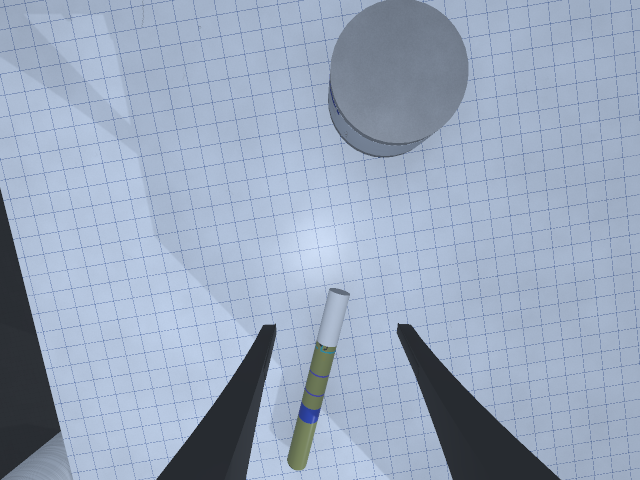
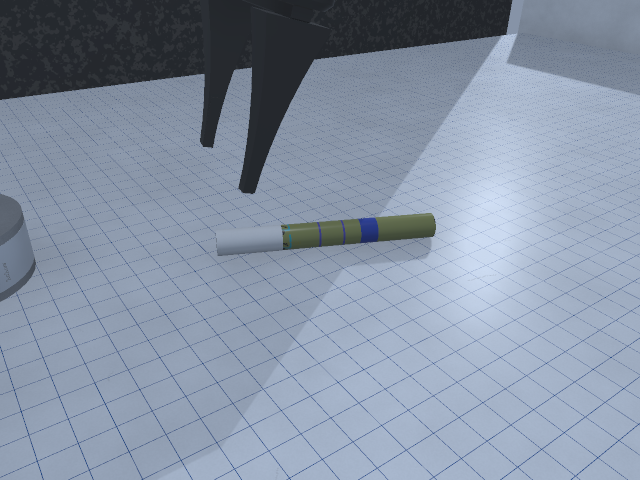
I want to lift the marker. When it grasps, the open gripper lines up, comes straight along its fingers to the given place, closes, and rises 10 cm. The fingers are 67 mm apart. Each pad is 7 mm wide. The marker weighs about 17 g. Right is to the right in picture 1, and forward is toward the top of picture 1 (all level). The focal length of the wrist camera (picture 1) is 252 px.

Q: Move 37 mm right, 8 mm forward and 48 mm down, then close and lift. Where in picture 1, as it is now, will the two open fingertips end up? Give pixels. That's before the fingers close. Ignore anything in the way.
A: [336, 291] and [427, 291]

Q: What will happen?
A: A finger hits the marker on the way in.

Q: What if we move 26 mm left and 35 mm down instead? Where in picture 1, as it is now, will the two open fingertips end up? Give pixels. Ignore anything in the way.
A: [247, 307] and [343, 306]

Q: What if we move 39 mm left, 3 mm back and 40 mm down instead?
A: [230, 308] and [324, 308]

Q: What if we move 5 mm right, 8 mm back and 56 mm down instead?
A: [294, 308] and [380, 307]

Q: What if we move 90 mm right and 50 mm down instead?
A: [407, 300] and [495, 300]

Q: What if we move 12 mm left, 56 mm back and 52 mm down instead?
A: [272, 371] and [358, 370]

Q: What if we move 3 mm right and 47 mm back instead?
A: [282, 409] and [400, 409]

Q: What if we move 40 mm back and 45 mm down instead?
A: [287, 355] and [377, 355]

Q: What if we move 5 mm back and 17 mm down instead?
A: [281, 325] and [388, 324]
